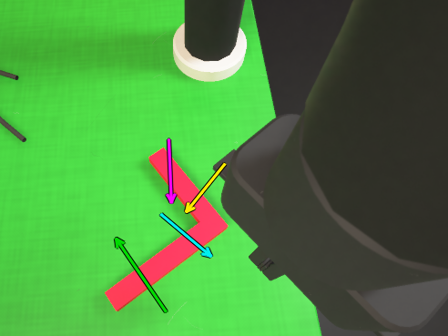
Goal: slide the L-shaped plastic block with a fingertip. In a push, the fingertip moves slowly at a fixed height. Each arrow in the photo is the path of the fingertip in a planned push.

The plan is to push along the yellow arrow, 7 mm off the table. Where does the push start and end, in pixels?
From (224, 164) to (186, 211)

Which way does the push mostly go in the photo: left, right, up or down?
down

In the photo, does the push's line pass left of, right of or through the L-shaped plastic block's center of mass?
Through it

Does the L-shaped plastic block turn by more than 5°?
No.
